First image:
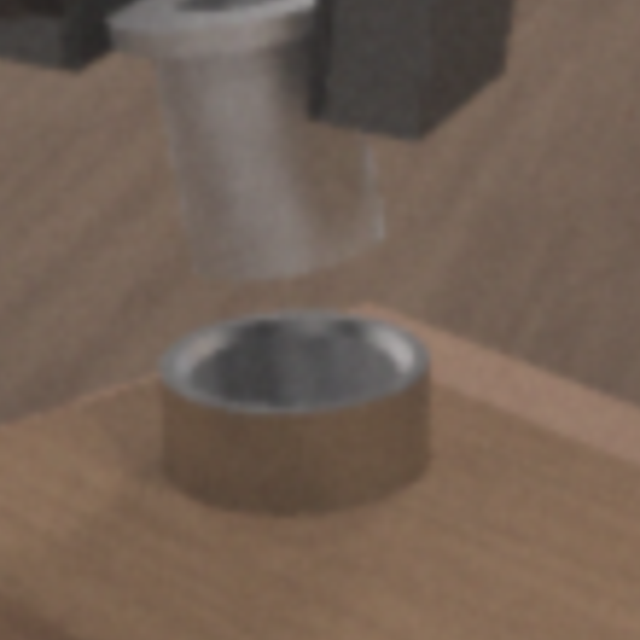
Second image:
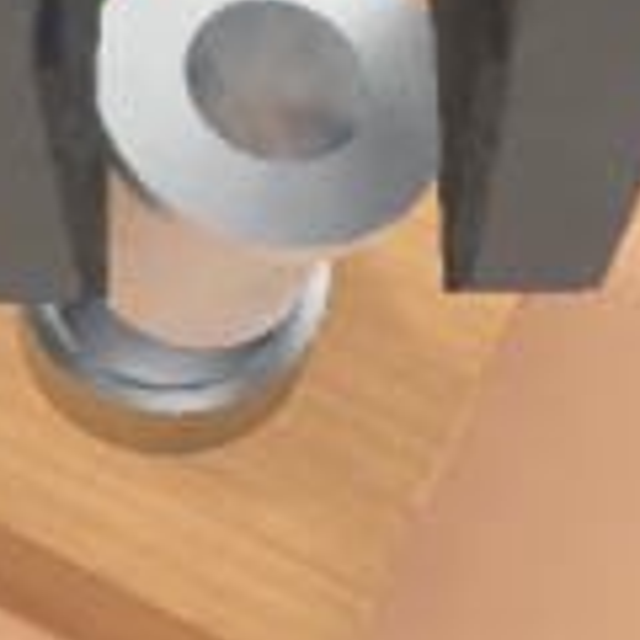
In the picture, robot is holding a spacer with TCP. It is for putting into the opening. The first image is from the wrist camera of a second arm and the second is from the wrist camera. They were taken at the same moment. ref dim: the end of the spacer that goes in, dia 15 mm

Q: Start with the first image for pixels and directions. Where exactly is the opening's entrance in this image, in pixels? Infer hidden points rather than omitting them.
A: [295, 360]

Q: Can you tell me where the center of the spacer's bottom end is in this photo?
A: [289, 247]

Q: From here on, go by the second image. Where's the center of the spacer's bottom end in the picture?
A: [195, 236]

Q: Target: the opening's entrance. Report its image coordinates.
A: [172, 264]

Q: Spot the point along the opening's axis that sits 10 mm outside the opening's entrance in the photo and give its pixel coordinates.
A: [180, 197]

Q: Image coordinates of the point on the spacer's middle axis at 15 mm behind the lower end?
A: [254, 123]

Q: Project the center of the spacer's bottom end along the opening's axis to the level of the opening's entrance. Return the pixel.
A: [187, 291]

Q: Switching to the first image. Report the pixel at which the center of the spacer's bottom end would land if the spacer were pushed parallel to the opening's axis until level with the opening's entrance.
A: [292, 350]

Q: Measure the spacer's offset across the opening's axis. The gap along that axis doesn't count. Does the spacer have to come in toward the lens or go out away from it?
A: in

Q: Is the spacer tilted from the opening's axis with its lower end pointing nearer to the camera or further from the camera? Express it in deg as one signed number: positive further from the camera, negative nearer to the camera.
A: -3

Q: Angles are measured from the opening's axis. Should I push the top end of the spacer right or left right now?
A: Right

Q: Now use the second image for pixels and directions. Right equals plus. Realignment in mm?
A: -1.2 mm

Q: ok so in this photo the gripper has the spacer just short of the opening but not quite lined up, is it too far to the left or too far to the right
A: too far to the right

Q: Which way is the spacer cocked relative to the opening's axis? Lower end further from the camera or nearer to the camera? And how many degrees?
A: 2° nearer
